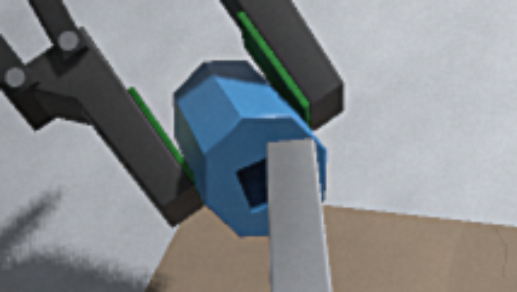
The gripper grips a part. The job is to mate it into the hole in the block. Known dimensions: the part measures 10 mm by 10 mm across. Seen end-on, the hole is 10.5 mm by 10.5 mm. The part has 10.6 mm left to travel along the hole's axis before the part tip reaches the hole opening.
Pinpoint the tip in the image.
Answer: x=292, y=163
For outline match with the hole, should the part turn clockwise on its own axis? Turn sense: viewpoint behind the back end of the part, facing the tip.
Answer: no
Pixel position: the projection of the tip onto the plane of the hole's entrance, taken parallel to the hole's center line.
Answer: x=282, y=149
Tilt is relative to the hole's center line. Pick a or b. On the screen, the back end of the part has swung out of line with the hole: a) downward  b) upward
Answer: a
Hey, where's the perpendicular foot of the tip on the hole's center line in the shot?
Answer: x=275, y=197
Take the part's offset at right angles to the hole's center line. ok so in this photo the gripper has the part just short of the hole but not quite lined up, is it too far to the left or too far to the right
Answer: too far to the right
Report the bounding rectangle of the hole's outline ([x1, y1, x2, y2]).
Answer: [234, 151, 295, 213]
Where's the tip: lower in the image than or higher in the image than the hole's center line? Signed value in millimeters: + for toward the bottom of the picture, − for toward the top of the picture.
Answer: -7
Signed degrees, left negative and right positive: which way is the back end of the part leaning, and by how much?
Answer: -10°
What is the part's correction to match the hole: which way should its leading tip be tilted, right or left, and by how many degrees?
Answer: Left, 10 degrees
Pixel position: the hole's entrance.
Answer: x=265, y=182
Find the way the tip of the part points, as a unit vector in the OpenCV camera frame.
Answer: [-0.01, -0.56, 0.83]
